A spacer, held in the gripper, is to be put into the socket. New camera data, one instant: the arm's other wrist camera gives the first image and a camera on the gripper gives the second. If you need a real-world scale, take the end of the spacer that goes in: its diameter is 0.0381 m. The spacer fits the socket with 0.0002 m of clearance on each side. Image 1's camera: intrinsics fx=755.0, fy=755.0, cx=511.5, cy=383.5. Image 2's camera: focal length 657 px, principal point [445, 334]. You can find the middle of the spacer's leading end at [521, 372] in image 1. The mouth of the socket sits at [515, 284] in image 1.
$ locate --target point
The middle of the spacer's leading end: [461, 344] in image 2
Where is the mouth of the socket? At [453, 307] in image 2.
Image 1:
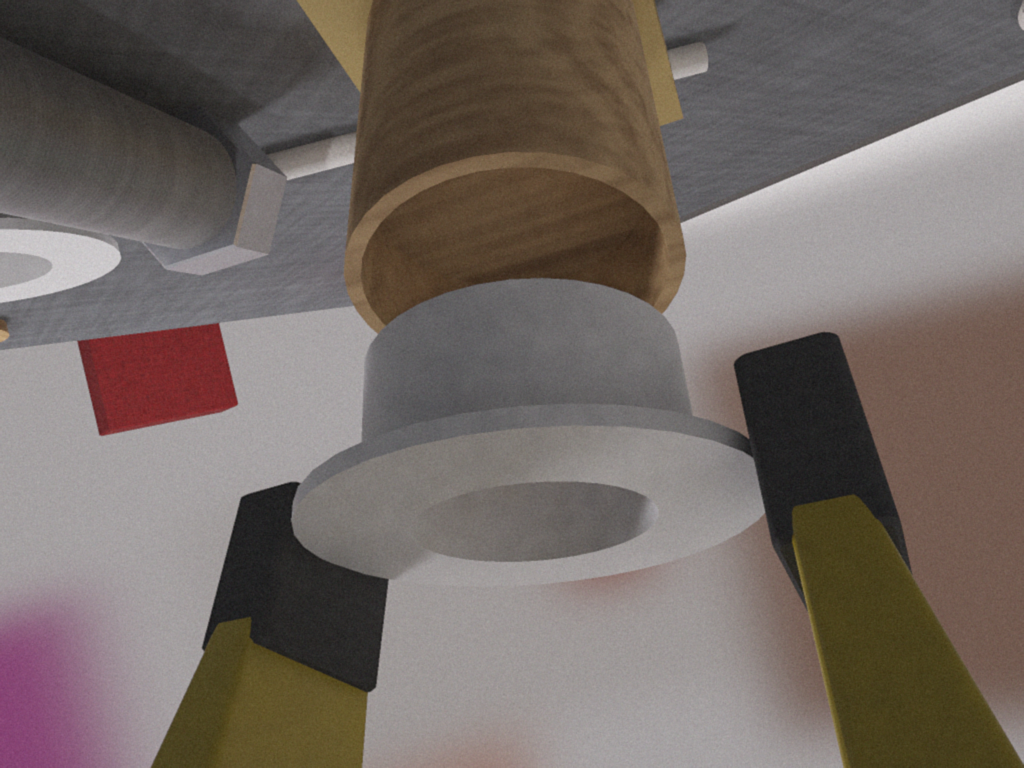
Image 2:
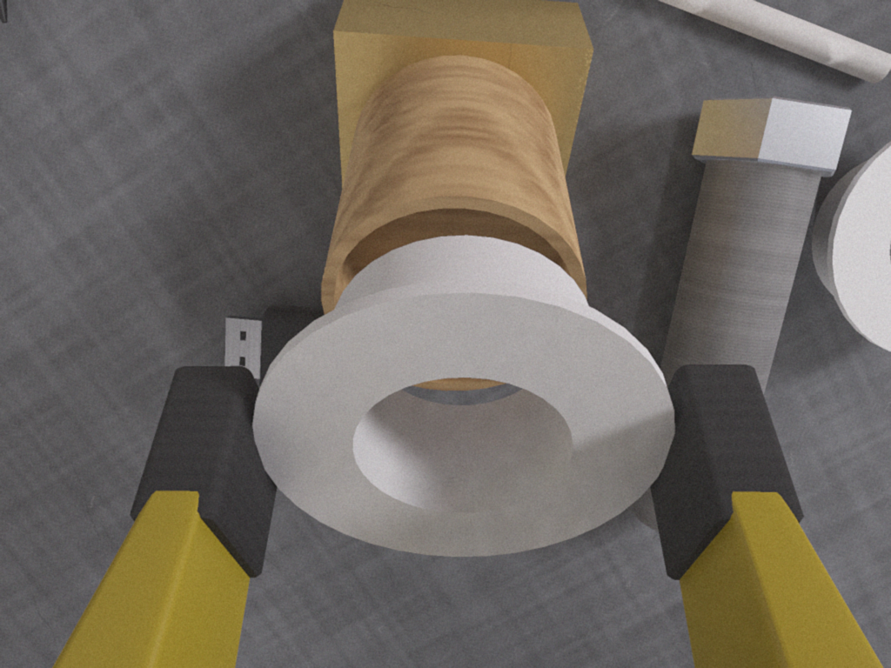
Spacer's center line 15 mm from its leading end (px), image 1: [531, 487]
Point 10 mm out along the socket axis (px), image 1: [519, 349]
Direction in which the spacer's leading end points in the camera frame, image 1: [-0.06, -0.88, 0.48]
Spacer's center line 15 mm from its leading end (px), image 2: [462, 423]
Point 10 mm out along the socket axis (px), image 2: [453, 352]
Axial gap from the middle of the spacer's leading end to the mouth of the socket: 11 mm
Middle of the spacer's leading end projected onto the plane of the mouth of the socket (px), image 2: [461, 293]
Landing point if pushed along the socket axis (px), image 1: [517, 300]
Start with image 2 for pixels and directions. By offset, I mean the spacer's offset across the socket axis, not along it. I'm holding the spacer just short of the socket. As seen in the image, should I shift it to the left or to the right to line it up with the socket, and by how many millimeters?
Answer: To the left, 1 mm
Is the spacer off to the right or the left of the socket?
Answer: It's off to the right.
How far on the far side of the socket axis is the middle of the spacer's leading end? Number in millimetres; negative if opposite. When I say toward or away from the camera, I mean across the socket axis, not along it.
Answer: -3
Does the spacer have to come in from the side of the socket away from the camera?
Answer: No
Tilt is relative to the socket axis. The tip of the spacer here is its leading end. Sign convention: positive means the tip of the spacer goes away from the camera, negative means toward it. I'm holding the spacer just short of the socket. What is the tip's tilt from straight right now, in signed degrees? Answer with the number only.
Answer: 3
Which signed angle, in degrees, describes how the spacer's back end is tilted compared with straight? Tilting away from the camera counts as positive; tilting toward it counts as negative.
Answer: -3°
